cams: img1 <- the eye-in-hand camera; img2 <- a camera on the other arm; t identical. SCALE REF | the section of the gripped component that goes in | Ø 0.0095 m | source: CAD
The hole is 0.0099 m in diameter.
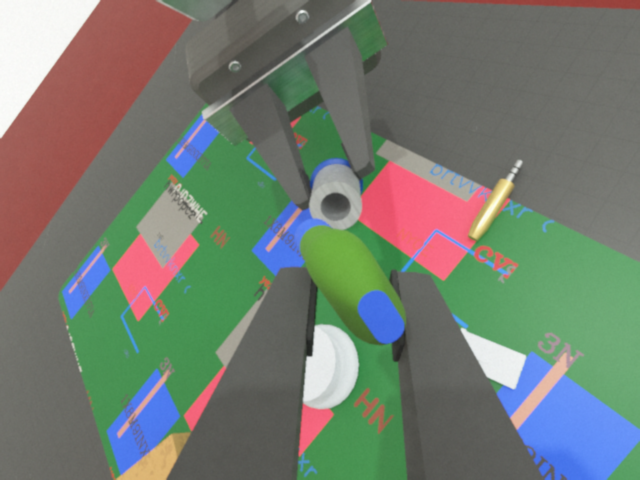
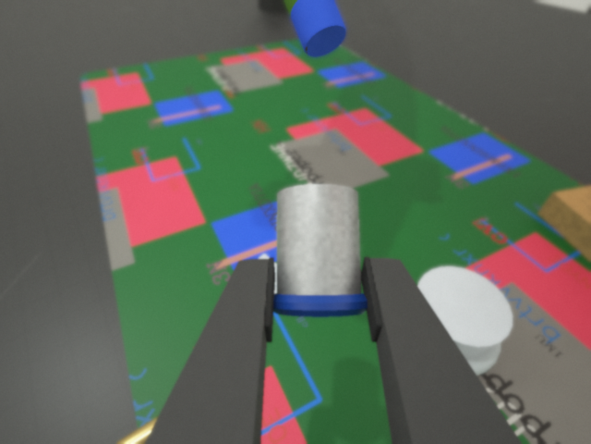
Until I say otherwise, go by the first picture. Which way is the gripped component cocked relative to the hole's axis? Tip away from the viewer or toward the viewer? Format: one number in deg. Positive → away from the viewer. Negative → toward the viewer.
14

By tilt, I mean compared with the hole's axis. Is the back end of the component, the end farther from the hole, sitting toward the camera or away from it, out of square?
Toward the camera

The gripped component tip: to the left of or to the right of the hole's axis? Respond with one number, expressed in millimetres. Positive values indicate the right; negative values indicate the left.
-5.4

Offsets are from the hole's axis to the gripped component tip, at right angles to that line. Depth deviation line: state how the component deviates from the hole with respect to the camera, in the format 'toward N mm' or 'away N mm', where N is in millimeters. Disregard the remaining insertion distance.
toward 4.1 mm

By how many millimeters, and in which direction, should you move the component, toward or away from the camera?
4.1 mm away from the camera

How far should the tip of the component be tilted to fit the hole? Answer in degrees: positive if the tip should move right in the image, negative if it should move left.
+14°

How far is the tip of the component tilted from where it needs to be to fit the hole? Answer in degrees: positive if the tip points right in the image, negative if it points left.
-14°

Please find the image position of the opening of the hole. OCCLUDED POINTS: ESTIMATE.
(335, 206)

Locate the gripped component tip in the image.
(313, 237)

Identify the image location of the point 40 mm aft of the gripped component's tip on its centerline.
(370, 304)

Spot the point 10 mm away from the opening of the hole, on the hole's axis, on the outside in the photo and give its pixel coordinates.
(335, 219)

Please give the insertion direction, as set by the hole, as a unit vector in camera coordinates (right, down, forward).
[0.05, -0.46, 0.89]

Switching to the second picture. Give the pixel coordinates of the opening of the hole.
(317, 195)

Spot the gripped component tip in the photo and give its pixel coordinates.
(325, 42)

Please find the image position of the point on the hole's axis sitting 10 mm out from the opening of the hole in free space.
(316, 150)

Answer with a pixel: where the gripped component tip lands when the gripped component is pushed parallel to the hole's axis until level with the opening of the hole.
(328, 186)

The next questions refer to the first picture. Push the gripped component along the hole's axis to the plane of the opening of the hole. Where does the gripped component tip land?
(320, 193)
